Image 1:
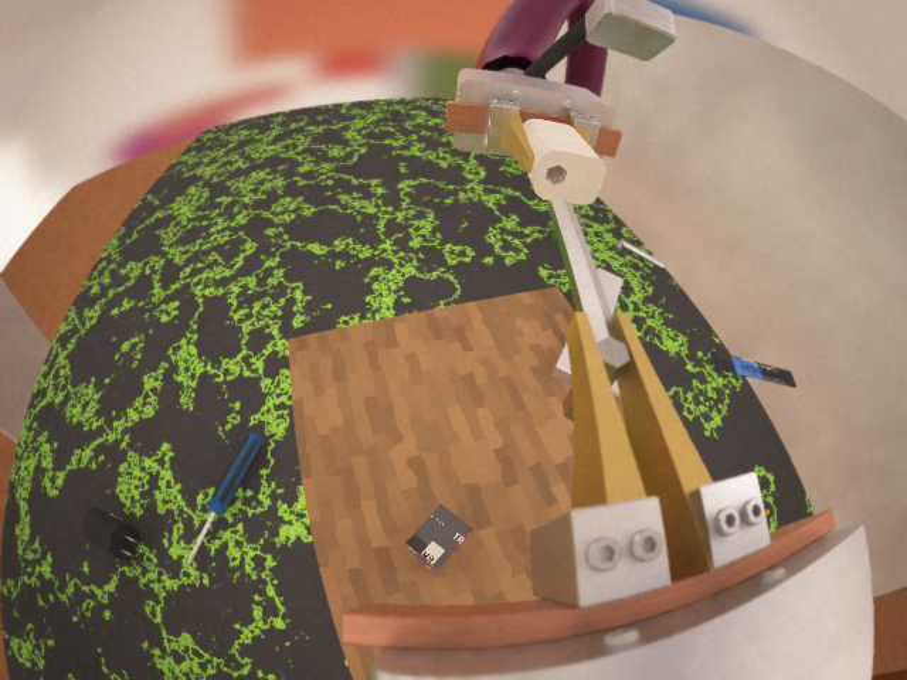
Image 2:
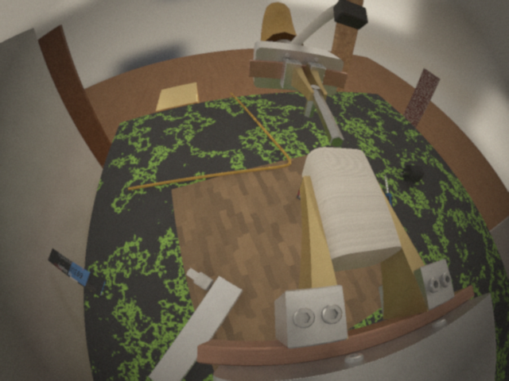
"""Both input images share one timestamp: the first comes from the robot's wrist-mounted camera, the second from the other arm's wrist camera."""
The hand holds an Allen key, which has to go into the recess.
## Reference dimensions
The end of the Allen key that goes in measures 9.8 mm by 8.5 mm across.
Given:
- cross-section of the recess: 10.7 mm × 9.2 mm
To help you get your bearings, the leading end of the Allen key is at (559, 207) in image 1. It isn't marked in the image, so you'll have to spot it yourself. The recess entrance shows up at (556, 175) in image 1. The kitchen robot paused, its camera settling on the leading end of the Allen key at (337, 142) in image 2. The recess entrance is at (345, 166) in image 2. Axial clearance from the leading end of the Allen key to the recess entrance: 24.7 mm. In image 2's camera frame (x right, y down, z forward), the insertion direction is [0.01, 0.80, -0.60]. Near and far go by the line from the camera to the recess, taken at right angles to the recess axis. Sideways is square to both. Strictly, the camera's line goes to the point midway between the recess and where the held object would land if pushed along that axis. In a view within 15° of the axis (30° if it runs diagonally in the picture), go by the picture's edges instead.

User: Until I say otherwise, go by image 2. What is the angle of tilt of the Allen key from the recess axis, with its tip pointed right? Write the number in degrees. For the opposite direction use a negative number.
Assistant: -1.6

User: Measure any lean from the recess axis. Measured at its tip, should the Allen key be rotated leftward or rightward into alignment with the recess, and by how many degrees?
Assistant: Rightward, 1.6°

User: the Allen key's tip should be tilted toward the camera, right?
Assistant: no

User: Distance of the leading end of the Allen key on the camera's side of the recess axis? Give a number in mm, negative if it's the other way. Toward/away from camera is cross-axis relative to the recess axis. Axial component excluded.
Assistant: -5
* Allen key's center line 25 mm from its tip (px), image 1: (572, 243)
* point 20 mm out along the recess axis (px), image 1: (567, 195)
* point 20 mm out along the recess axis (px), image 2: (335, 142)
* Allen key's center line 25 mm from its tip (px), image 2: (327, 120)
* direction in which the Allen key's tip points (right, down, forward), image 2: [-0.03, 0.79, -0.61]
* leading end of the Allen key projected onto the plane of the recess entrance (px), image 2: (349, 170)
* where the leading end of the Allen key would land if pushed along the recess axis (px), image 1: (547, 180)

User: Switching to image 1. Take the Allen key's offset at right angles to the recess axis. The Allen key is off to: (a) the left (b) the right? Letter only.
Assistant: a

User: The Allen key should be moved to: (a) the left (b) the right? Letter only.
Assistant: b
